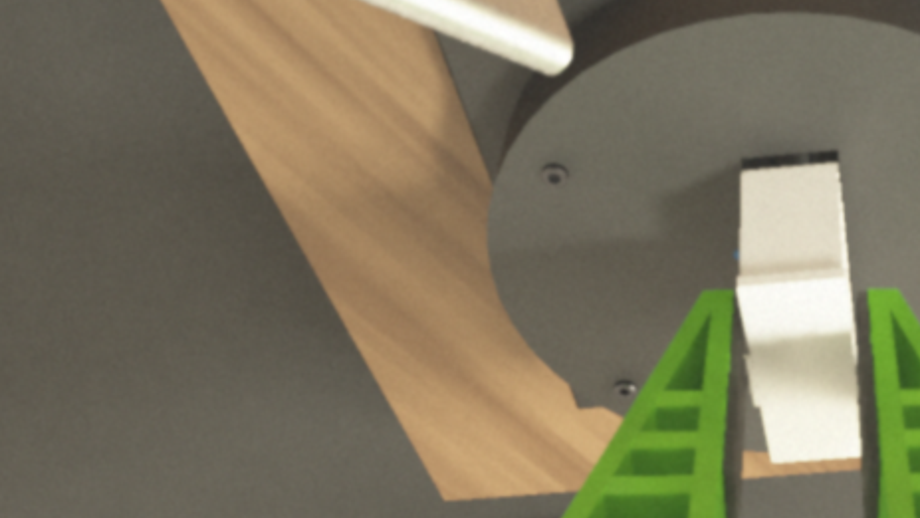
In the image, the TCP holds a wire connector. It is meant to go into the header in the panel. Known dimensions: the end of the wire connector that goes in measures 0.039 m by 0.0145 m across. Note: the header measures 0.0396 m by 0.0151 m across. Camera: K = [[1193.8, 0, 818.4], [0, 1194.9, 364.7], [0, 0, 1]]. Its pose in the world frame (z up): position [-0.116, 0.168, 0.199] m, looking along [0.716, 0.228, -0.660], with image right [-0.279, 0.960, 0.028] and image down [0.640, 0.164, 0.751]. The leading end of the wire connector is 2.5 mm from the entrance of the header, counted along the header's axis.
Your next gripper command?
It's lined up and straight, so push it straight in.
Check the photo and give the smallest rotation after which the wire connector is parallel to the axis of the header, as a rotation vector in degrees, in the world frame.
[0, 0, 0]
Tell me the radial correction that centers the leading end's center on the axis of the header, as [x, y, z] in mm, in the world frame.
[0.0, 0.0, 0.0]
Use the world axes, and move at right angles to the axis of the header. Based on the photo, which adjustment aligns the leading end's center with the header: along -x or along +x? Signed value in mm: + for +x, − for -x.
0.0
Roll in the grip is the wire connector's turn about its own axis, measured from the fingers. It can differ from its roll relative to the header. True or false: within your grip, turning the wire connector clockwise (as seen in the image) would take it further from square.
False
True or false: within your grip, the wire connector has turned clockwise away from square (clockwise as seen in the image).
False
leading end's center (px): [802, 259]
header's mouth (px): [802, 248]
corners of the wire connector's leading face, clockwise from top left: [742, 170], [837, 161], [854, 335], [772, 342]
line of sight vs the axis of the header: 43°
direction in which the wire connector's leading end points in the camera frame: [-0.03, -0.75, 0.66]
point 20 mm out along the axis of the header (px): [804, 337]
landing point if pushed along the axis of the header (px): [802, 248]
